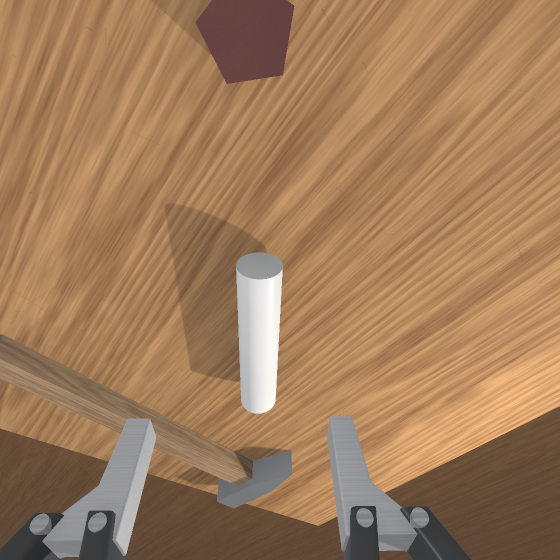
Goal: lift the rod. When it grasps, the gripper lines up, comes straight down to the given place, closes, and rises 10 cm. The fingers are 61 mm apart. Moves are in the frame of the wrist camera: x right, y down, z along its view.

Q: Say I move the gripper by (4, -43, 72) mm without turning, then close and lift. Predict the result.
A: The fingers miss it, and close on air.

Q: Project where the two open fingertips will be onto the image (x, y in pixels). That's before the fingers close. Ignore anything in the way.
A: (206, 295) and (319, 295)
